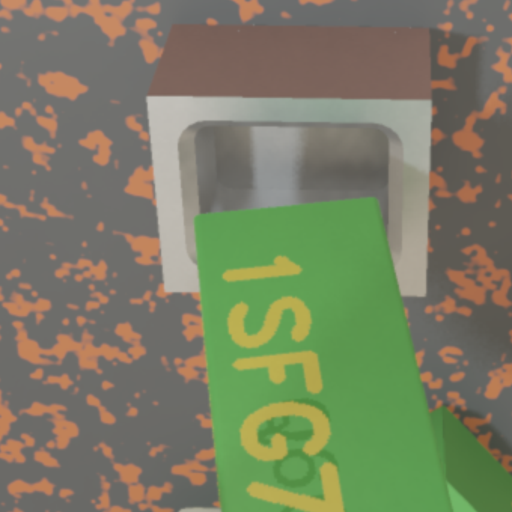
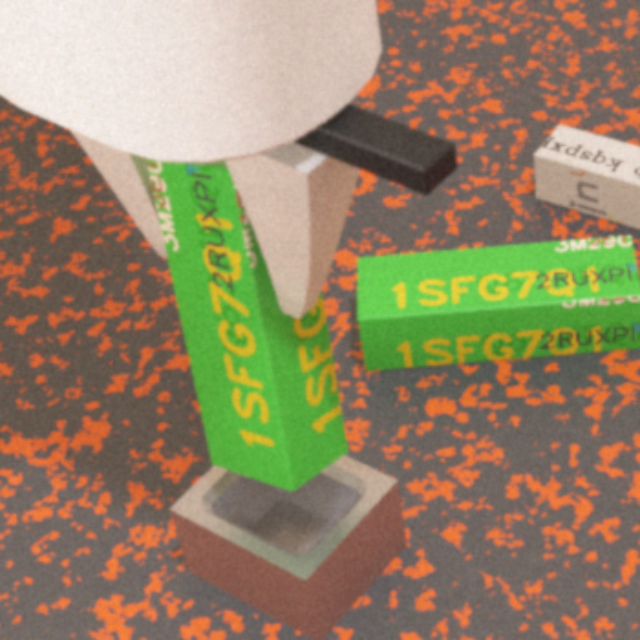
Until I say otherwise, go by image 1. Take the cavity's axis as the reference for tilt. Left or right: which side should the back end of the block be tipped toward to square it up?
Left
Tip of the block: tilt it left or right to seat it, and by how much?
Right by 13°
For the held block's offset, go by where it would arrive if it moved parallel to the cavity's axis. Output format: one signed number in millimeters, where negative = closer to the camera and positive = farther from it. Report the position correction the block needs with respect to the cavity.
-1.5
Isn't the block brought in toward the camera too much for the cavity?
No
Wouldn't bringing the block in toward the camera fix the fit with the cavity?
Yes
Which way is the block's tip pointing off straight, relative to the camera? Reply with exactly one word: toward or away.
toward
